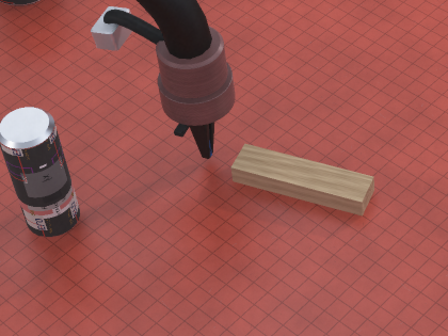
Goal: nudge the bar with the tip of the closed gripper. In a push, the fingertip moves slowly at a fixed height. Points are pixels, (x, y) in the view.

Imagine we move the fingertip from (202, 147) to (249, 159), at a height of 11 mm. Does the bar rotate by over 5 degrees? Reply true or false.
false
